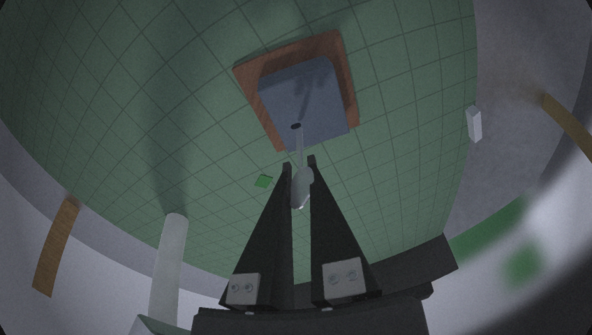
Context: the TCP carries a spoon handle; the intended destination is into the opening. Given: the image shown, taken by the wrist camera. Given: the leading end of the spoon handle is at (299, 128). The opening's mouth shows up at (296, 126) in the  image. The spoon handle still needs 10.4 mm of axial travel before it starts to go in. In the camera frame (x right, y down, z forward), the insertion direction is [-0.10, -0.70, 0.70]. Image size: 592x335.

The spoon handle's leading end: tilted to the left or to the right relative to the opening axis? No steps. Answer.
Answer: right
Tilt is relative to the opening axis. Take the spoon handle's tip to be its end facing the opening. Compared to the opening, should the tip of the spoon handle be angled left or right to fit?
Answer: Left.
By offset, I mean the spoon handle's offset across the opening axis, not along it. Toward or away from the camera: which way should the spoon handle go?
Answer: Away from the camera
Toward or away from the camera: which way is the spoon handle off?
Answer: Toward the camera
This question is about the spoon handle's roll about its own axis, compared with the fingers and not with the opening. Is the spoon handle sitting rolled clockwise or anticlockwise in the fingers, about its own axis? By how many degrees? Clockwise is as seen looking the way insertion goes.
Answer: Hard to tell from this view: probably between 20° anticlockwise and 57° anticlockwise. I'd look again from closer, or from another side.
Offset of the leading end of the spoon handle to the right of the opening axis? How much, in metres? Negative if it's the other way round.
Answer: 0.0030
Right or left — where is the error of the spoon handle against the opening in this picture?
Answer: Right
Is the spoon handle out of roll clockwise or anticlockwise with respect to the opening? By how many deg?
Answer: Unclear from this view: somewhere between 8° anticlockwise and 46° anticlockwise. I'd look again from closer, or from another side.
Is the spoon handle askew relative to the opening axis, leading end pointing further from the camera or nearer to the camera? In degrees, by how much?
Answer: 7° further
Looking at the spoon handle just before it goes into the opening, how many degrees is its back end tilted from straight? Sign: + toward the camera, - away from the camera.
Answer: +7°
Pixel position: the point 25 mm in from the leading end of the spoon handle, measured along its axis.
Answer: (299, 140)
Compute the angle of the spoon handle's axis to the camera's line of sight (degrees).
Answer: 28
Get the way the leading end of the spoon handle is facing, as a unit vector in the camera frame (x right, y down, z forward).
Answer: [0.00, -0.62, 0.78]
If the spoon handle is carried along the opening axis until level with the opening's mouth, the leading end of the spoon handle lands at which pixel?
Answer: (298, 123)
